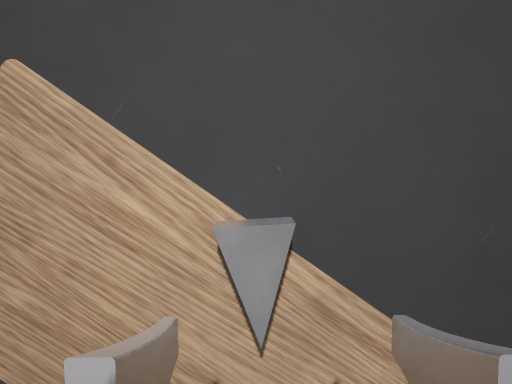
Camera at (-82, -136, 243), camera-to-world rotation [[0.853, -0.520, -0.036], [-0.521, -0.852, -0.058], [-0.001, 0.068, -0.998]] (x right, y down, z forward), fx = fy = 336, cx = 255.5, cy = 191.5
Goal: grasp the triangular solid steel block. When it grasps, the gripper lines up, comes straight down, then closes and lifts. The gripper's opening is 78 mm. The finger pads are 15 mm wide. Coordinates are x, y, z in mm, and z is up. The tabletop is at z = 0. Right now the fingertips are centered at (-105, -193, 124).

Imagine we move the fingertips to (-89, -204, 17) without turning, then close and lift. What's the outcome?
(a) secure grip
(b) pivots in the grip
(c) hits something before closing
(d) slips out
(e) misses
c

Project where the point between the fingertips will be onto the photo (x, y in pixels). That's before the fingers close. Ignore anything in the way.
(299, 259)
